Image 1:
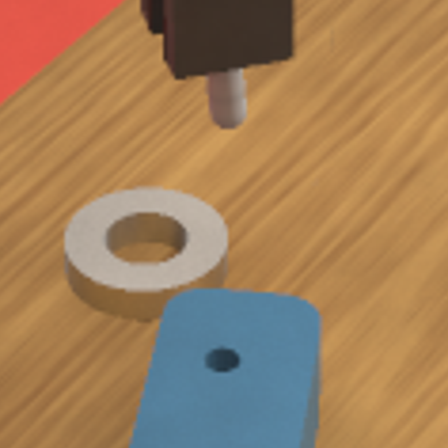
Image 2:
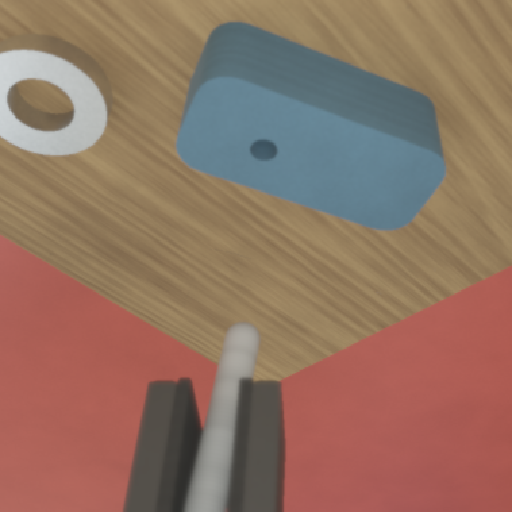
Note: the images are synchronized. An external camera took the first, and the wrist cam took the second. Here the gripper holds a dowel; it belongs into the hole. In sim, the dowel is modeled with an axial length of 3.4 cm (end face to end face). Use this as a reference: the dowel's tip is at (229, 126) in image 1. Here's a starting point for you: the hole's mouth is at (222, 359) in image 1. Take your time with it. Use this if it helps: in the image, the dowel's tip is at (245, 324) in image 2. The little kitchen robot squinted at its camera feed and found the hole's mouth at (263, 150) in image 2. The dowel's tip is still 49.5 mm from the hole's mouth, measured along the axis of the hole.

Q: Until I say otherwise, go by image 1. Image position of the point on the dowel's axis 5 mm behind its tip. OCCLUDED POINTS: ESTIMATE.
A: (227, 100)

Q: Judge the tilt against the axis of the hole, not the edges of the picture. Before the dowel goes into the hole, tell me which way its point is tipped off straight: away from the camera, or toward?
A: Toward

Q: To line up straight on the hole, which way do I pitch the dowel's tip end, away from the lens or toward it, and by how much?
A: Away from the lens, 5°

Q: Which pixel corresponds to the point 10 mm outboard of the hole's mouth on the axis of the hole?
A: (221, 315)

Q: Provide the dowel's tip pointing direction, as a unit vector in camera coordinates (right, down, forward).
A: [0.06, 0.86, 0.50]

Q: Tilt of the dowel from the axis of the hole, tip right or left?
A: right

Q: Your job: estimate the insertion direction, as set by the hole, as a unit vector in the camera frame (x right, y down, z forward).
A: [-0.03, 0.82, 0.58]

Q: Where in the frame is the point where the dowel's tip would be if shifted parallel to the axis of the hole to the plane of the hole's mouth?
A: (230, 357)

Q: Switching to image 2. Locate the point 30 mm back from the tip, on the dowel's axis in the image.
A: (207, 497)

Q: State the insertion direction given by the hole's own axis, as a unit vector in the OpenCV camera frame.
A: [0.00, -0.68, 0.74]

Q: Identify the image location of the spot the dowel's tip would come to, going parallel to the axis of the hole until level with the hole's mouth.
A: (262, 145)

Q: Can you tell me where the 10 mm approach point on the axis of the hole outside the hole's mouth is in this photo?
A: (261, 180)

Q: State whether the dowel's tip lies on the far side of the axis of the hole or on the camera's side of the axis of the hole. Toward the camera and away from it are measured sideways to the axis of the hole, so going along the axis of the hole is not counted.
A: camera's side
